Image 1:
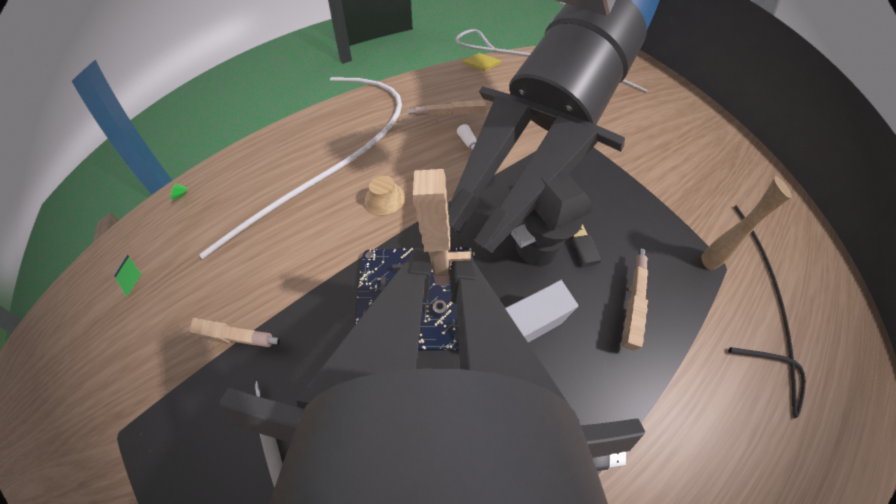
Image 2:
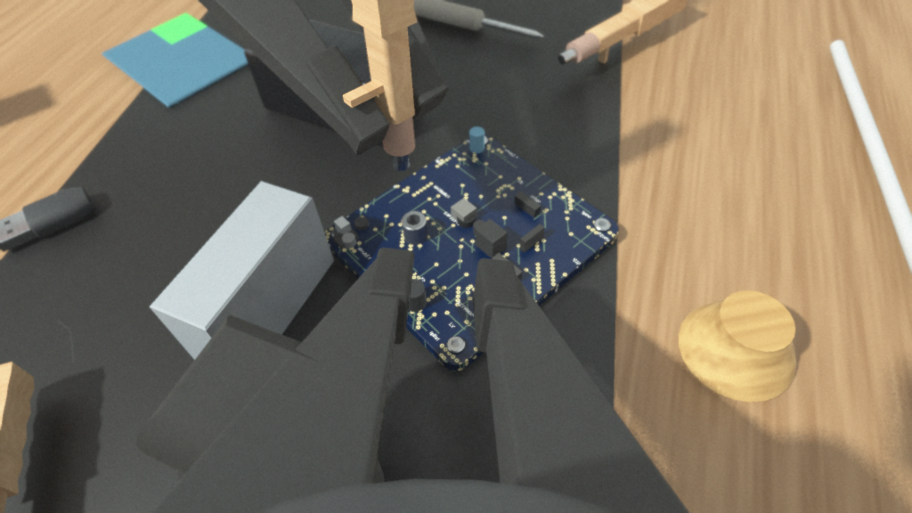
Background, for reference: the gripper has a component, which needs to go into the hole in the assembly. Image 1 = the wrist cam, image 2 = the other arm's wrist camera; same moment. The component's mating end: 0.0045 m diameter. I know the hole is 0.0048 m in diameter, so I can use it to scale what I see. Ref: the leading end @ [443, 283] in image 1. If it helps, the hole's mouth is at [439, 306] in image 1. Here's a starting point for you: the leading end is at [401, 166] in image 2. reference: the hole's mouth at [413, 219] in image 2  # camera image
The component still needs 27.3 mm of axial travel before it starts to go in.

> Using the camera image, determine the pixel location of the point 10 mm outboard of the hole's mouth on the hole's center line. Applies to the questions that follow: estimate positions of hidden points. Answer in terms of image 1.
[439, 299]
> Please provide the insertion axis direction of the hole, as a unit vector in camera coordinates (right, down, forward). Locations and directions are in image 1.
[0.00, 0.52, 0.85]
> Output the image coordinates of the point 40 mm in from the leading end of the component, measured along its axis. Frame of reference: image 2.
[386, 37]
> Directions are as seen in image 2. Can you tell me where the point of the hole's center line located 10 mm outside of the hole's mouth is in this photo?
[410, 198]
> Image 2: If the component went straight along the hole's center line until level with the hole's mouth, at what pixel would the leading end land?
[411, 227]
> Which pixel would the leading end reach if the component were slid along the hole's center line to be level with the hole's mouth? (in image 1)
[444, 303]
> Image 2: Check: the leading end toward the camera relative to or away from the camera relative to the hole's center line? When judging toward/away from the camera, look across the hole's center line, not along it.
Toward
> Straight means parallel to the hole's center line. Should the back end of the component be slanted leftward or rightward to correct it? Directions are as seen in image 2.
It should be slanted leftward.
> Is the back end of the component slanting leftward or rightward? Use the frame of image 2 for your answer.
It slants rightward.
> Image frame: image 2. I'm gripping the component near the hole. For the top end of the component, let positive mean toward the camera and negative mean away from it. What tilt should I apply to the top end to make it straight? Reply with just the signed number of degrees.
3
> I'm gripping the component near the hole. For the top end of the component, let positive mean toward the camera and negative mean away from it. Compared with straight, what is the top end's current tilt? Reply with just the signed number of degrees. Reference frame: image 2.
-3
